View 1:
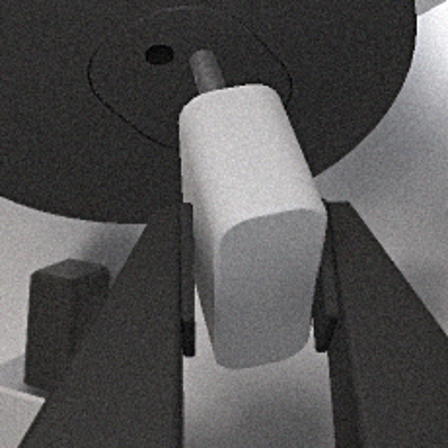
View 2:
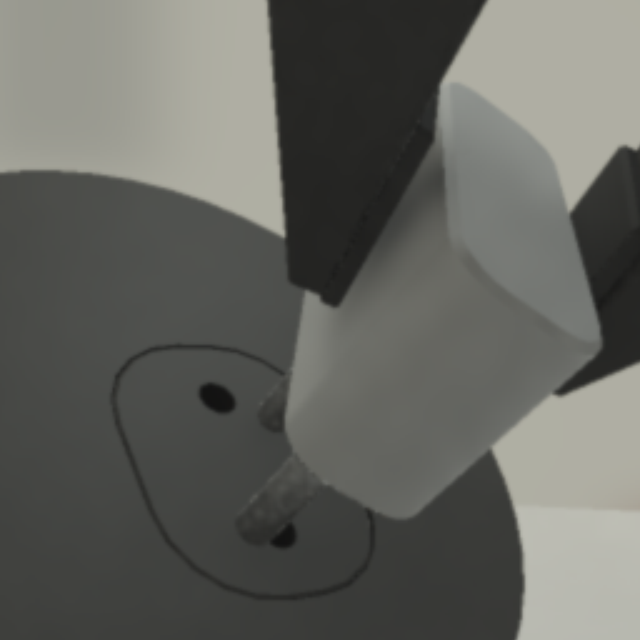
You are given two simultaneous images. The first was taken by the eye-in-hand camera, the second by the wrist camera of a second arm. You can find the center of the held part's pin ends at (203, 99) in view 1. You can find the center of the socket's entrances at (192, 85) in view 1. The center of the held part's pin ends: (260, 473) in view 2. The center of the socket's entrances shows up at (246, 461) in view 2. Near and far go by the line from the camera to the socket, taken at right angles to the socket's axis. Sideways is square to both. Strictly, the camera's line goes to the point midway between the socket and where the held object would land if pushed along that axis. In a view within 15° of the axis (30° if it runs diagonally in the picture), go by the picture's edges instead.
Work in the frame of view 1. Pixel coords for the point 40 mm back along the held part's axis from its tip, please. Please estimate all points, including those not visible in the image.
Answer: (265, 292)

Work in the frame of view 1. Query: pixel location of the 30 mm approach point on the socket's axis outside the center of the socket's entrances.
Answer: (211, 234)

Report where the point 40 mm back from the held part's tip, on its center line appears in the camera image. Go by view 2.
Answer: (507, 203)

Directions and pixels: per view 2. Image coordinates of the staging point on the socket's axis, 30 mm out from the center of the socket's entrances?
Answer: (378, 268)

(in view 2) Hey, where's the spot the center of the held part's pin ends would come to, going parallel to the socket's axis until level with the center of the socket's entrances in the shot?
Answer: (255, 480)

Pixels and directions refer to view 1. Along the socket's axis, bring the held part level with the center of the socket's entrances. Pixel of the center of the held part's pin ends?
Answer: (202, 93)

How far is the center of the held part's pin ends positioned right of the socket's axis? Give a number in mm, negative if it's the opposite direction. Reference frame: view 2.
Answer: 2

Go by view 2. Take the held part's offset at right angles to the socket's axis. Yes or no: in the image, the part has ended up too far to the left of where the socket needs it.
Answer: No

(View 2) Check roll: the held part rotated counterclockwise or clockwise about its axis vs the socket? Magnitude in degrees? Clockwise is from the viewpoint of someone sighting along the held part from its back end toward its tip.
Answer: Clockwise, 34°

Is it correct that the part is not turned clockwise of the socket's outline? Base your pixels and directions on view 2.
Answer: No

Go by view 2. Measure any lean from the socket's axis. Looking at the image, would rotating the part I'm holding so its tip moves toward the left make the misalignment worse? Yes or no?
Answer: Yes

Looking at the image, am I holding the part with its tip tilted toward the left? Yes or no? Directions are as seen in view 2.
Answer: Yes

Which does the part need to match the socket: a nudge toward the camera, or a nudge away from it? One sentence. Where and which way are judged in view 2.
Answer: It needs a nudge away from the camera.

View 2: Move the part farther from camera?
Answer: Yes

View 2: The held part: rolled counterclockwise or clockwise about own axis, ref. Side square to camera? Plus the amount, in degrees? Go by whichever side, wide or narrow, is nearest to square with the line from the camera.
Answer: Counterclockwise, 21°

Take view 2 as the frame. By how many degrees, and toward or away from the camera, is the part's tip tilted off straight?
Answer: 6 degrees, toward the camera.

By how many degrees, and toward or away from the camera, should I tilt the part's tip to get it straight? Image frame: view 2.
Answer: 6 degrees, away from the camera.

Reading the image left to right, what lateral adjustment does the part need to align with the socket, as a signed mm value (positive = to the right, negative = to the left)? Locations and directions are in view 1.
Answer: -1 mm

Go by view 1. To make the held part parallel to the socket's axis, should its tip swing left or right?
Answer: Right

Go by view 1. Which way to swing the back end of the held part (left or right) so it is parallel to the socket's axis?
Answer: Left
